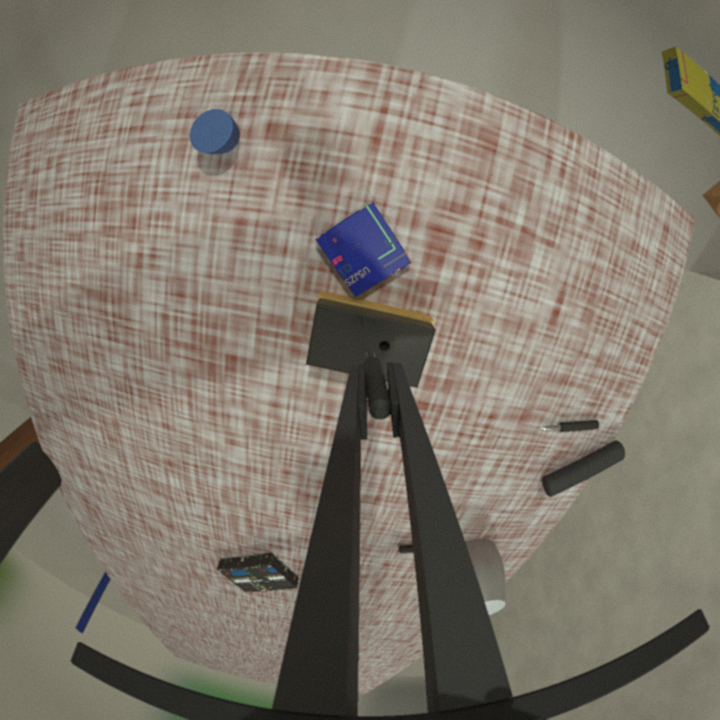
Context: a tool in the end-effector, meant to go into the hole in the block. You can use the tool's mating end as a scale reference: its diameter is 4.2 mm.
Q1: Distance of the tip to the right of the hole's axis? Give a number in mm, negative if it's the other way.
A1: -8
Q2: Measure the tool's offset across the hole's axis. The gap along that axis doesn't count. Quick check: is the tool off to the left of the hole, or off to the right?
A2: It's off to the left.
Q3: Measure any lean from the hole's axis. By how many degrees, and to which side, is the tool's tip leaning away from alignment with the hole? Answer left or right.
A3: 3 degrees, left
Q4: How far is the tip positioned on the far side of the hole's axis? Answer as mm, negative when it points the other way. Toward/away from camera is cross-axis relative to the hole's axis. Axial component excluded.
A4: -2
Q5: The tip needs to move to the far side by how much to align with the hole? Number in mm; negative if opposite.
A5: +2
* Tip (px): (369, 349)
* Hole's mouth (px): (384, 345)
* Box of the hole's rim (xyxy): [378, 340, 389, 351]
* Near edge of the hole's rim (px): (384, 340)
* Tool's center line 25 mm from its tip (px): (373, 369)
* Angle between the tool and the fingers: 5°
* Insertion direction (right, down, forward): [0.02, -0.39, 0.92]
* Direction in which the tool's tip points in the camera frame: [-0.04, -0.39, 0.92]
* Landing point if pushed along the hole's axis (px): (369, 343)
